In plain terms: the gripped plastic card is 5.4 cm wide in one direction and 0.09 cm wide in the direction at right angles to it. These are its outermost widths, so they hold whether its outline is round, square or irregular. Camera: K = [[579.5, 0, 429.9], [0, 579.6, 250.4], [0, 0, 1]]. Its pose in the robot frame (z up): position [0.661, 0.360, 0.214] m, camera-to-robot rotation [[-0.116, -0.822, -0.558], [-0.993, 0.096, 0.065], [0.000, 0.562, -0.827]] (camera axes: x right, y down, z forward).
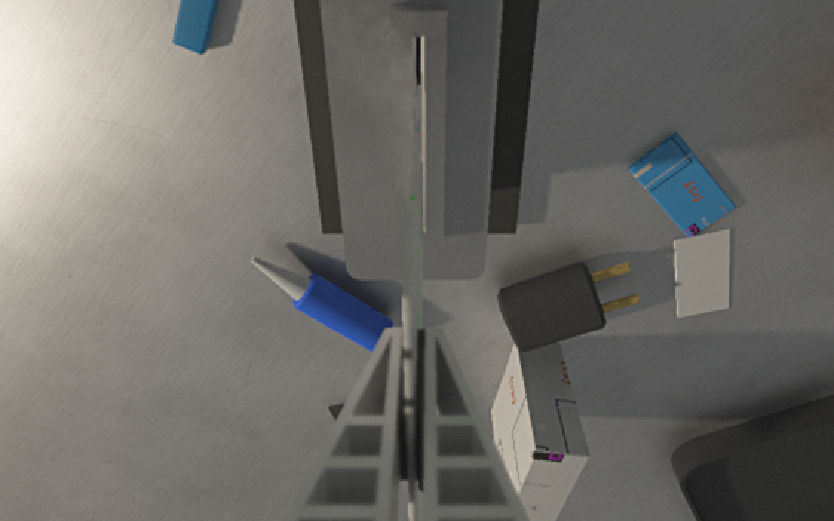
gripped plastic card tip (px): (420, 188)
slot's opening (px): (419, 144)
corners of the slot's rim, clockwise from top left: (415, 41), (421, 41), (423, 228), (417, 228)
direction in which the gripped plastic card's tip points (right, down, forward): [0.00, -0.52, 0.86]
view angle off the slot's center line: 24°
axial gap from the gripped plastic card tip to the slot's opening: 9.9 mm
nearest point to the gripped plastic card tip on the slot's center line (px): (418, 160)
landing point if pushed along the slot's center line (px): (420, 171)
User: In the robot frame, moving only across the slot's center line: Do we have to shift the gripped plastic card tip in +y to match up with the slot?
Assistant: no
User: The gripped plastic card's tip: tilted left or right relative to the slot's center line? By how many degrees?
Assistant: 0°
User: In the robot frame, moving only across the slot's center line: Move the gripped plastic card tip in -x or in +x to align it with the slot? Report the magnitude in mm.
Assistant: 8.0 mm +x
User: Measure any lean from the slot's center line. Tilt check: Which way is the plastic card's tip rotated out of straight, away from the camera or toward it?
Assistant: The tip is rotated 3° away from the camera.
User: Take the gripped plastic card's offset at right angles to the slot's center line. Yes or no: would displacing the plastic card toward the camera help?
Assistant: Yes
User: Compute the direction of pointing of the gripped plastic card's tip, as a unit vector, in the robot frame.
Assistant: [-0.05, 0.01, -1.00]
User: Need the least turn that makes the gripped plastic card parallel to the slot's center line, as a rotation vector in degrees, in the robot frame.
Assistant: [0, -3, 0]
